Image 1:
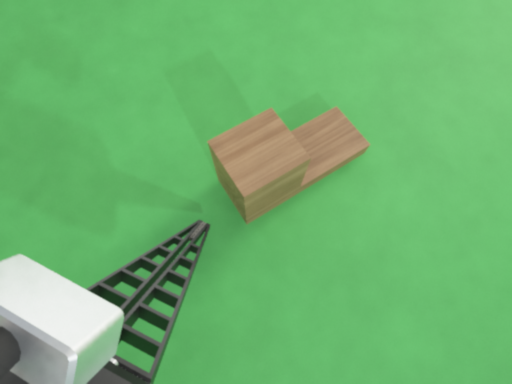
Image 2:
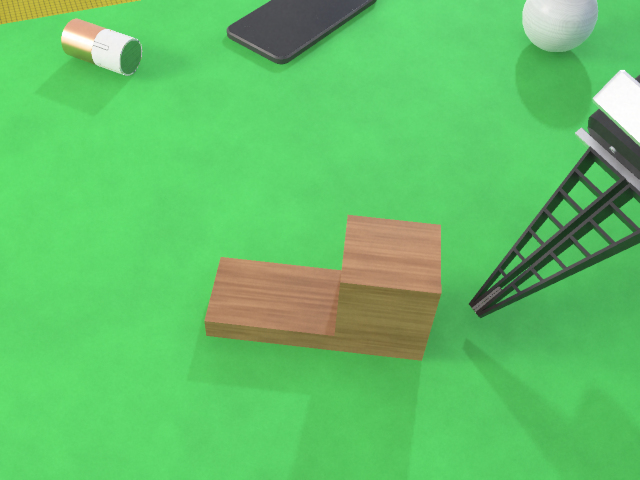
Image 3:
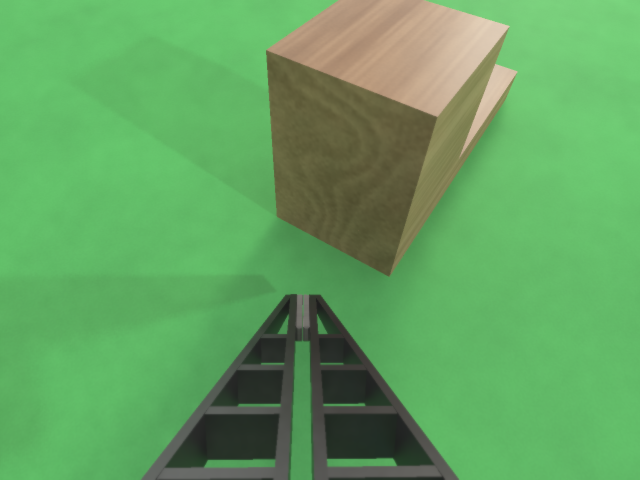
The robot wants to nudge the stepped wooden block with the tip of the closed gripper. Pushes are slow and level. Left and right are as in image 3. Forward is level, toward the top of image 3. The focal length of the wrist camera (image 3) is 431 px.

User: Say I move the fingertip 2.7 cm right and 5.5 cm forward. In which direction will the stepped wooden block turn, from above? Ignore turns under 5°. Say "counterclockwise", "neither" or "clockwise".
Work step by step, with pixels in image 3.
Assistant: The push goes from (303, 300) to (373, 183).
In image 3, it goes mostly up.
The center of mass is at (395, 125). Projected to the push's height, it's at (388, 158).
The push's line passes through the center of mass.
Pushing up, through the center of mass, slides it with almost no turn.
Answer: neither
